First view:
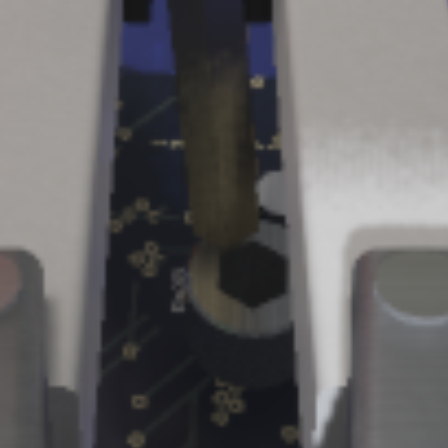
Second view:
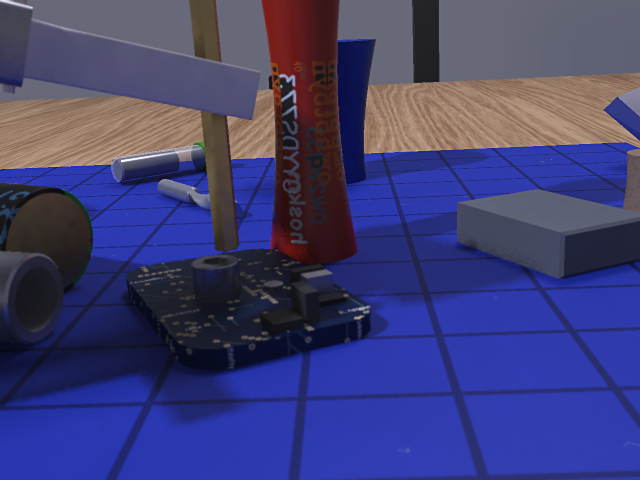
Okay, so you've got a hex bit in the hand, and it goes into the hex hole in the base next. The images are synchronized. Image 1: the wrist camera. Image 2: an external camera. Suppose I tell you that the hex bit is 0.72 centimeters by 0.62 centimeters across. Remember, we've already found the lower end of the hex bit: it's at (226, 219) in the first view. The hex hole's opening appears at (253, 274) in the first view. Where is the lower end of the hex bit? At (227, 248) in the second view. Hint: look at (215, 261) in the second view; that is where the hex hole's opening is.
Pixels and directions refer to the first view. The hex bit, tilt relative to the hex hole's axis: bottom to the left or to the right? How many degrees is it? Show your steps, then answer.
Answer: Bottom at (226, 219)
20 mm back along its center line: (214, 84)
If it were straight, that would be at (228, 85)
The difference has a component of 14.5 px to the left
At about 11.63 px/mm, that's 14.5 / 11.63 = 1.2 mm
Its top leans asin(1.2 / 20) = 3° that way, so its bottom points to the right
Answer: Right, 3°
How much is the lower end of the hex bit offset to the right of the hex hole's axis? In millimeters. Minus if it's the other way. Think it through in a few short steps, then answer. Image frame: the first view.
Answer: Bottom at (226, 219), hex hole at (253, 274)
Gap along the axis ≈ 2.0 mm
Pushed straight in, it lands at (226, 231)
Its miss has a component of 28.7 px to the left
Scale that way ≈ 10.66 px/mm
Offset = 28.7 / 10.66 = 2.7 mm
Answer: -2.7
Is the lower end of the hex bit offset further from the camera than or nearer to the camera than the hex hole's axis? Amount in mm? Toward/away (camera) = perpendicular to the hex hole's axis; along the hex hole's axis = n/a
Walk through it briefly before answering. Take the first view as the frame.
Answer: The first view: bottom at (226, 219), hex hole at (253, 274)
The second view: bottom at (227, 248), hex hole at (215, 261)
Let g be the gap along the axis, d the offset away from the first view's camera, and s the offset to the right in the first view
s ≈ -2.7 mm
In the first view it looks 4.9 mm out along the axis: 0.54 g + 0.84 d + 0.01 s = 4.9
In the second view it looks 3.0 mm out along the axis: 0.96 g + 0.08 d - 0.26 s = 3.0
Solving: g = 2.0 mm, d = 4.6 mm
Answer: Further, 4.6 mm
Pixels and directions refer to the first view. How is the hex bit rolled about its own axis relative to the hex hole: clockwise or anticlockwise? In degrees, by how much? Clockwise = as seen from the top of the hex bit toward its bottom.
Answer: Anticlockwise, 3°
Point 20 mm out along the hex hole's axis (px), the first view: (258, 143)
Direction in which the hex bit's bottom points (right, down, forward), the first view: [0.06, 0.73, 0.68]
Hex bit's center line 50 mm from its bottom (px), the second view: (208, 61)
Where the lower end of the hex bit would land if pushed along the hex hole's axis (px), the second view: (227, 256)
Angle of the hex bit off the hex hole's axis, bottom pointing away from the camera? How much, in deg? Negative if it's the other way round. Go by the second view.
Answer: -3
